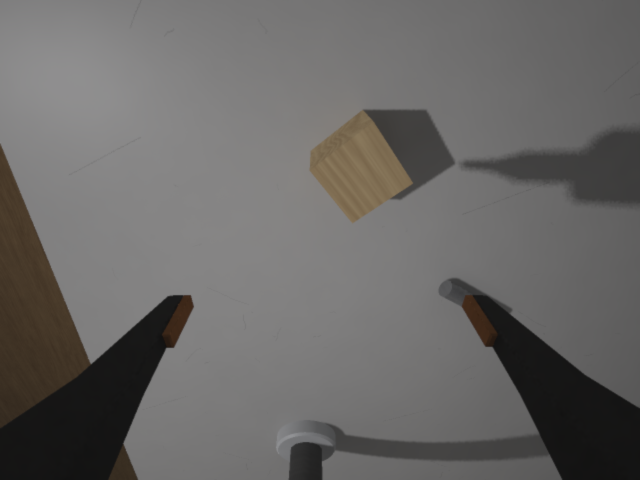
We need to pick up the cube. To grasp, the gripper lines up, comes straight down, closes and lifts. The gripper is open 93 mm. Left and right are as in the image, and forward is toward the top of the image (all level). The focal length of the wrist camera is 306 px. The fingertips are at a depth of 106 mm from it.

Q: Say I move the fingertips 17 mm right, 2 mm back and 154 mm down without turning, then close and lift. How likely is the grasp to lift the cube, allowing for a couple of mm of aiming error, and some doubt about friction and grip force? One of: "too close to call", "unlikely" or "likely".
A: too close to call
